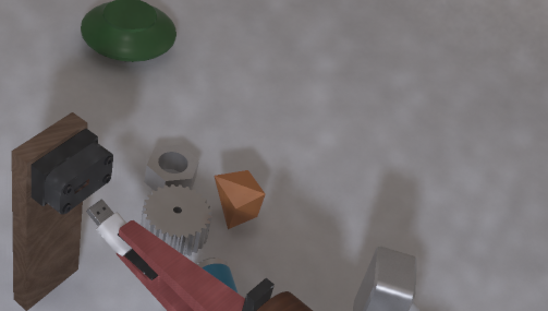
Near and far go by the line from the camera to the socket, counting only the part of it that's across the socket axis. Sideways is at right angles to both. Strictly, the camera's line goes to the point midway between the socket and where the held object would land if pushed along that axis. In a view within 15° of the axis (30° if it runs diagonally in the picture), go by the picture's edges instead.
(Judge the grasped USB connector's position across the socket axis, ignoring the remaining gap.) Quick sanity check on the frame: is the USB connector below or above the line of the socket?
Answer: Below

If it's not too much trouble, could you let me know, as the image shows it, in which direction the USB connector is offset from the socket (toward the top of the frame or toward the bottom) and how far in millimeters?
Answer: Toward the bottom of the frame, 4 mm

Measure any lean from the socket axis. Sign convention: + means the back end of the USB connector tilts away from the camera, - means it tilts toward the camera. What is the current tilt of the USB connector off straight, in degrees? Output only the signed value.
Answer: +17

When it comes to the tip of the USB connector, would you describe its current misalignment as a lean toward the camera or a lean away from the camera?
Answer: Toward

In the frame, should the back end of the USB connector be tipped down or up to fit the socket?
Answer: up

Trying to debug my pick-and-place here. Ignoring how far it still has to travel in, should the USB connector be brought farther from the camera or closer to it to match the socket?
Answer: Closer
